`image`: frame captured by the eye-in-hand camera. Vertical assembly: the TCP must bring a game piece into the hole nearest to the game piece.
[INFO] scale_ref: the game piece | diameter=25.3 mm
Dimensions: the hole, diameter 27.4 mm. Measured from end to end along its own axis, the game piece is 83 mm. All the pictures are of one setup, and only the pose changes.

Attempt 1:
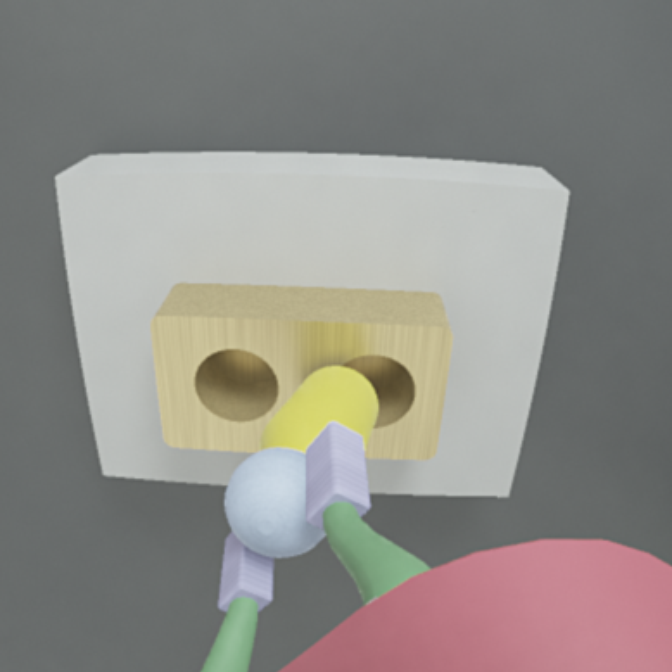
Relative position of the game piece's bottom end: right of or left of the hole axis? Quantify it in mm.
10.9 mm left
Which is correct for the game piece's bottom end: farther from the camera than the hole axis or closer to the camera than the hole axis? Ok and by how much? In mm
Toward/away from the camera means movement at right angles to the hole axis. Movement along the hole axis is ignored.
0.7 mm farther
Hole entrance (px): (372, 392)

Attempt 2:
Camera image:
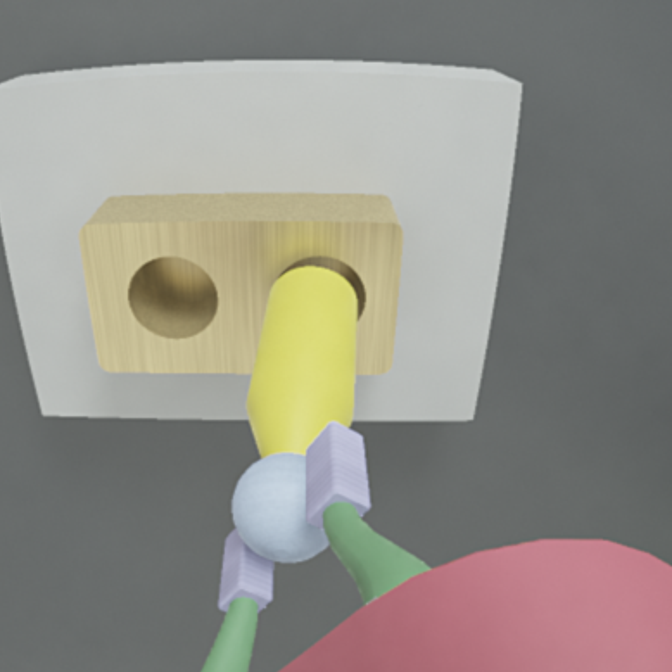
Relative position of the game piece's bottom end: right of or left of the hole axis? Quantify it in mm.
1.9 mm left
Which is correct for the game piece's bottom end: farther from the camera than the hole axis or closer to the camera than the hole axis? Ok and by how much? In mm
0.7 mm closer
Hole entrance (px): (319, 299)

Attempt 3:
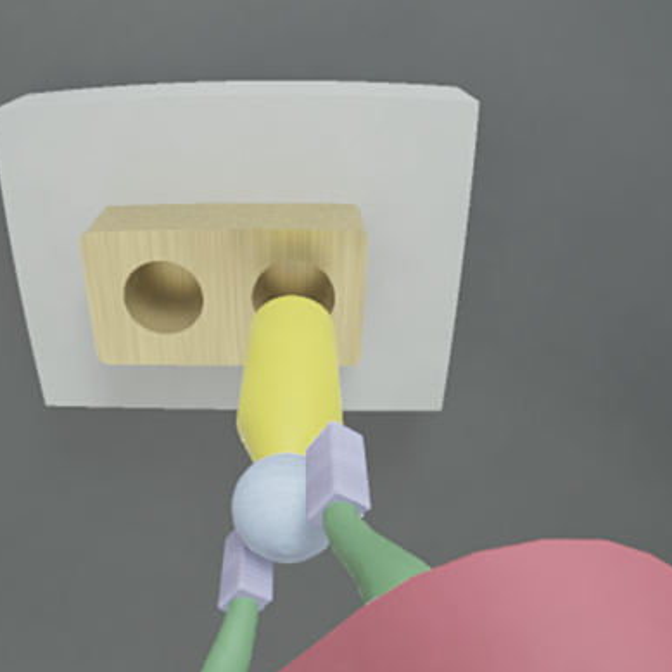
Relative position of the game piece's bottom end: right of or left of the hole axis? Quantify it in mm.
0.0 mm
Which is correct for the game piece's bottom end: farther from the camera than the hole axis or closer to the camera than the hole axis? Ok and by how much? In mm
0.0 mm
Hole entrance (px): (293, 298)

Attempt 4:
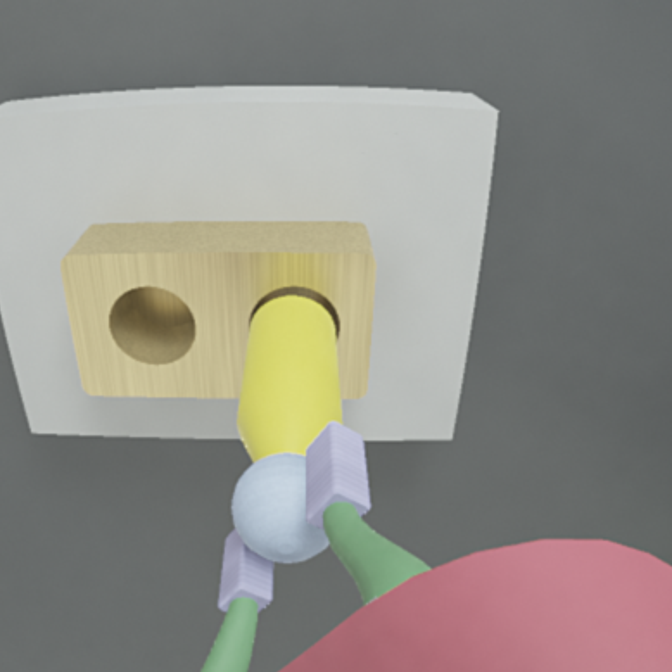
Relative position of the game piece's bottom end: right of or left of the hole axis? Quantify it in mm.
0.5 mm left
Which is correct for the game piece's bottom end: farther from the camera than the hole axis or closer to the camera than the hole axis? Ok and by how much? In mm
0.8 mm farther
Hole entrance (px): (294, 327)

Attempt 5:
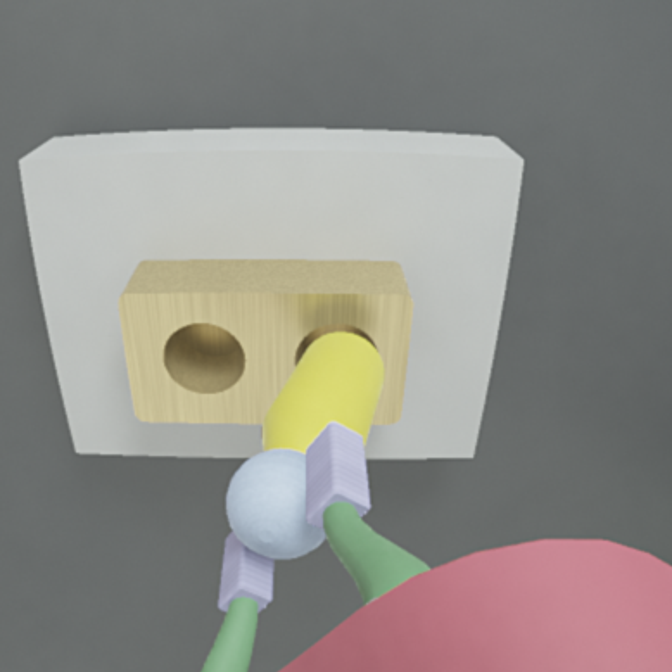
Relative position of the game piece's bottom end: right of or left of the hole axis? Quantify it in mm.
1.7 mm right
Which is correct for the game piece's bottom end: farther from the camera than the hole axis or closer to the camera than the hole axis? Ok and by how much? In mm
5.0 mm closer
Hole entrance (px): (336, 360)

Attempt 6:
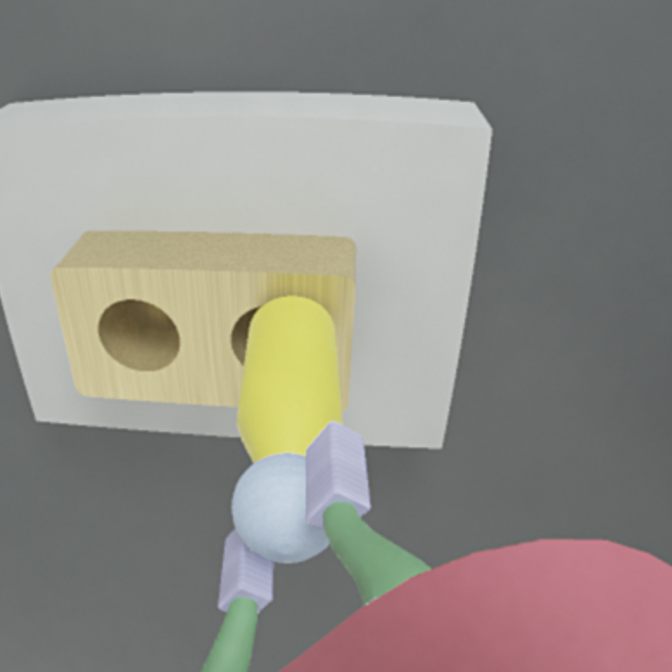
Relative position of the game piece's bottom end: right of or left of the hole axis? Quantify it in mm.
4.5 mm right
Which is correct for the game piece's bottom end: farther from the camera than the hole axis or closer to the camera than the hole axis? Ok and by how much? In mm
5.8 mm closer
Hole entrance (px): (275, 343)

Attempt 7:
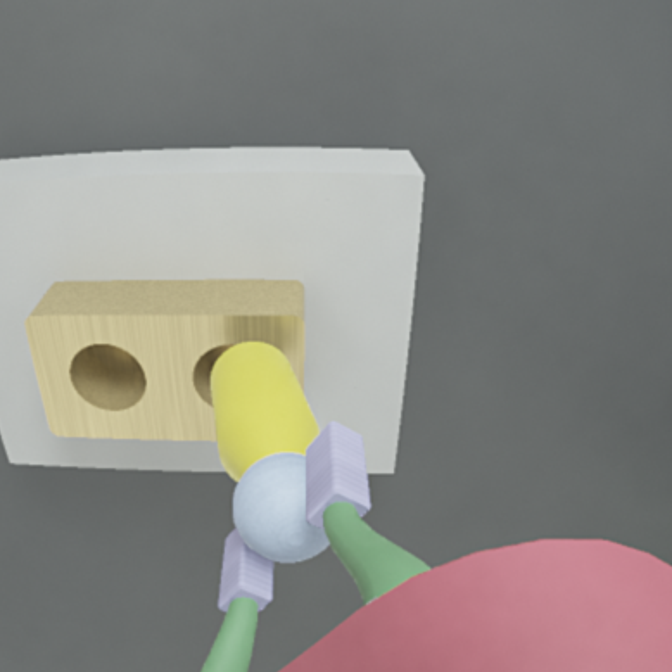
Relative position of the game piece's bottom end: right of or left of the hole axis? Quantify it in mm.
5.8 mm right
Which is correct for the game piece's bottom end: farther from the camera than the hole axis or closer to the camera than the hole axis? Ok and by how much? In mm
9.6 mm closer
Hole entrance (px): (233, 379)

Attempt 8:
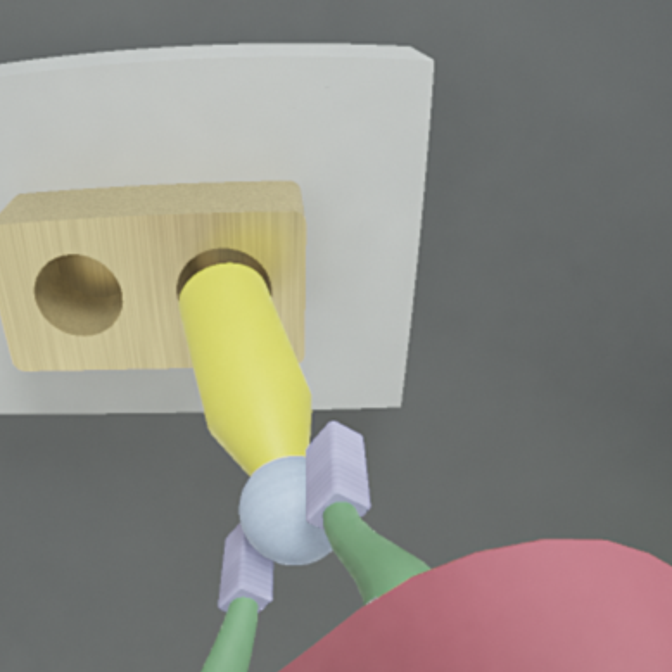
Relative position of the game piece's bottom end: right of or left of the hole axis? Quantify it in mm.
0.0 mm
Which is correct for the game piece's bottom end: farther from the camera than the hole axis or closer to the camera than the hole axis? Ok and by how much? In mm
0.7 mm farther
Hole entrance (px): (224, 291)
